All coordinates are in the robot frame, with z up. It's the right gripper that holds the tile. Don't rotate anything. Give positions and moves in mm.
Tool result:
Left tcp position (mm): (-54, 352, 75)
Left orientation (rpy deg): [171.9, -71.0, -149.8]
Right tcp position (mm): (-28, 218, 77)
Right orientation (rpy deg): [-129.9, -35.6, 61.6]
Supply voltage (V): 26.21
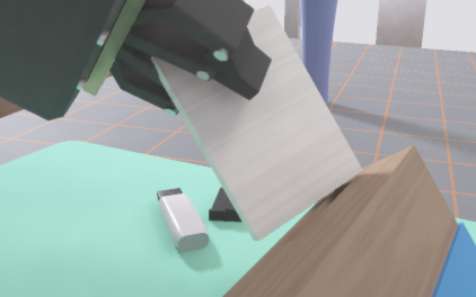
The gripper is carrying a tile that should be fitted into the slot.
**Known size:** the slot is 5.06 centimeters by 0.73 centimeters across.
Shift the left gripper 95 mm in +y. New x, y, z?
(-54, 447, 75)
